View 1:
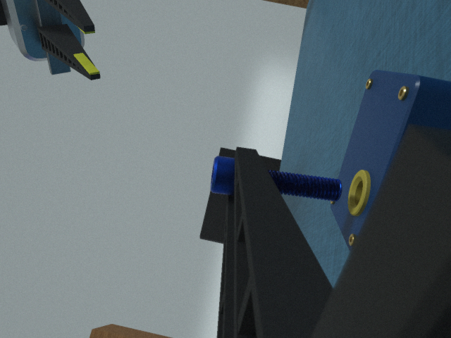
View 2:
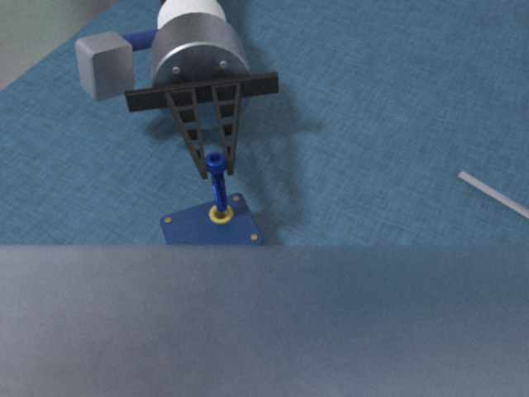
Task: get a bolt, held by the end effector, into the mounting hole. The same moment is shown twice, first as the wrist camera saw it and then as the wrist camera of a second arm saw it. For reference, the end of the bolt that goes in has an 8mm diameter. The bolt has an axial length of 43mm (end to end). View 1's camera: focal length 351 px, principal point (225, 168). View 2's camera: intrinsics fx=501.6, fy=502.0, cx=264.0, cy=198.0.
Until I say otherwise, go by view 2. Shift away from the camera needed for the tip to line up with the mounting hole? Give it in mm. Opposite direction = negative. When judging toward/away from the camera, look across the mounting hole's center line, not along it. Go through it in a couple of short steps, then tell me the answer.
View 2: tip at (222, 207), mounting hole at (221, 212)
View 1: tip at (337, 190), mounting hole at (356, 192)
Let g be the gap along the axis, d the offset away from view 2's camera, and s the offset to the right in view 2
s ≈ 1.0 mm
In view 2 it looks 3.1 mm out along the axis: 0.58 g + 0.81 d = 3.1
In view 1 it looks 5.9 mm out along the axis: 0.95 g - 0.27 d + 0.16 s = 5.9
Solving: g = 5.9 mm, d = -0.4 mm
Answer: 0.4
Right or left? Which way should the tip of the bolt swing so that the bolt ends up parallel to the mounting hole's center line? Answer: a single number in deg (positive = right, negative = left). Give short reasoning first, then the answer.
Tip at (222, 207)
30 mm back along its center line: (217, 174)
If it were straight, that would be at (218, 179)
The difference has a component of 0.1 px left
At about 1.63 px/mm, that's 0.1 / 1.63 = 0.1 mm
Its back end leans asin(0.1 / 30) = 0° that way
Answer: 0
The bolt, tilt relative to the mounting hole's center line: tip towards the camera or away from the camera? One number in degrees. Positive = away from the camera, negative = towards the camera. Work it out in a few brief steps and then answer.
If it were straight, the bolt would be seen about 36° from end-on
It's seen about 45° from end-on
Its back end leans 45 - 36 = 9° away from the camera, so its tip points towards the camera
Answer: -9
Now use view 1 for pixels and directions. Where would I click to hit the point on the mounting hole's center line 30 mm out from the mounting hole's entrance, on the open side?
(269, 174)
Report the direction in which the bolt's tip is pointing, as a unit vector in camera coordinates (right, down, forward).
[0.99, 0.13, 0.09]
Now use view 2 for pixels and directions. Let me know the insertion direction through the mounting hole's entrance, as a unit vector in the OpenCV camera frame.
[0.01, 0.60, 0.80]
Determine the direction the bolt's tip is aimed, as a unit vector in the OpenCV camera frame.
[0.04, 0.71, 0.71]
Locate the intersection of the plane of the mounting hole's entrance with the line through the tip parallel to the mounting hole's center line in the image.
(222, 213)
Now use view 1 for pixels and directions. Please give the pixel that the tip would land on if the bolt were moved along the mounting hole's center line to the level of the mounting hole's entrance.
(354, 193)
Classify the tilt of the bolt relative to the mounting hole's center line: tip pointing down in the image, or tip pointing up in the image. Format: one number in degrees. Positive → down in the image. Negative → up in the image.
-4
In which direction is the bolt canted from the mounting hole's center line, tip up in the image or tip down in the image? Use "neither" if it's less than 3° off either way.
Up
